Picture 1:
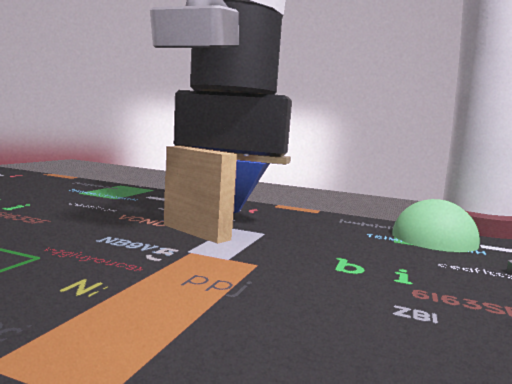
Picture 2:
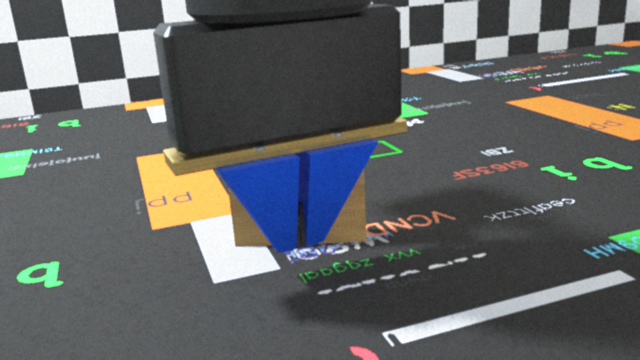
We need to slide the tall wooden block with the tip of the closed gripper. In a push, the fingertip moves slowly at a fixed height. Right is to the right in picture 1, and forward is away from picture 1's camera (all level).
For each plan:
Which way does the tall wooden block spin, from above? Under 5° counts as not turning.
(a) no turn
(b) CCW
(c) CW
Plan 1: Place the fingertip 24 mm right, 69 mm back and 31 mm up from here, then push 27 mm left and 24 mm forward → a
